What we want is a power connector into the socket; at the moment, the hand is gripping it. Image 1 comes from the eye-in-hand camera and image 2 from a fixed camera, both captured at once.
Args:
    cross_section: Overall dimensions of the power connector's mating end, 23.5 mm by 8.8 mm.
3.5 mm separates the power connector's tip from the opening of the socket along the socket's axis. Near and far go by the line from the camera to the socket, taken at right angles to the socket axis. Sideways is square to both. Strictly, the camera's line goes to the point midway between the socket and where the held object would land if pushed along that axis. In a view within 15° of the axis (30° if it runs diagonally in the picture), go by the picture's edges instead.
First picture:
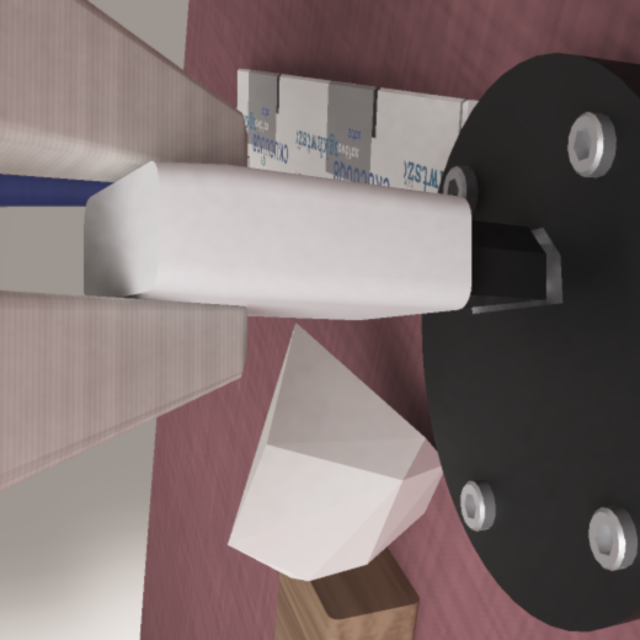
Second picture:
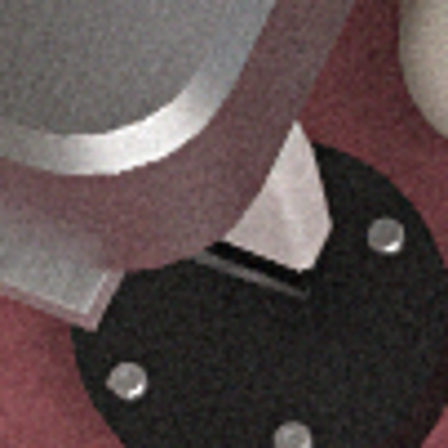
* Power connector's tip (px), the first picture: (491, 270)
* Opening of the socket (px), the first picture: (512, 272)
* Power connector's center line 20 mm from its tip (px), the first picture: (338, 257)
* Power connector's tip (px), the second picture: (256, 249)
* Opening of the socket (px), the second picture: (256, 257)
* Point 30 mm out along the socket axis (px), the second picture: (206, 172)
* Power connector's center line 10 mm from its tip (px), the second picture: (247, 220)
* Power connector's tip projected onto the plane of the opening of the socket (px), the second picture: (262, 258)
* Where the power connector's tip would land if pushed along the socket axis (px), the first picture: (516, 270)

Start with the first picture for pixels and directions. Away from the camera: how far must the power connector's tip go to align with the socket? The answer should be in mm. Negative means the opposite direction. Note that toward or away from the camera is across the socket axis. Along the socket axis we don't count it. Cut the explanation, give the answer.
1

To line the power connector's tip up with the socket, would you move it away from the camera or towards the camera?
Away

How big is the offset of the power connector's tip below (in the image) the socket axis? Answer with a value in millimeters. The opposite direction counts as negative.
0

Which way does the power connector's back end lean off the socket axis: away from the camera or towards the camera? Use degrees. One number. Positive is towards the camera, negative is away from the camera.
6

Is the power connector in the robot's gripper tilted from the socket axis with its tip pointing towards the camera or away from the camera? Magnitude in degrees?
6° away

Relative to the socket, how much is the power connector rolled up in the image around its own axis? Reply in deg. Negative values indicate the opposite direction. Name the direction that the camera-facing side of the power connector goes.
0

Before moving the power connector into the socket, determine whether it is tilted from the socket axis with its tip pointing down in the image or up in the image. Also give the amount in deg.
4° down
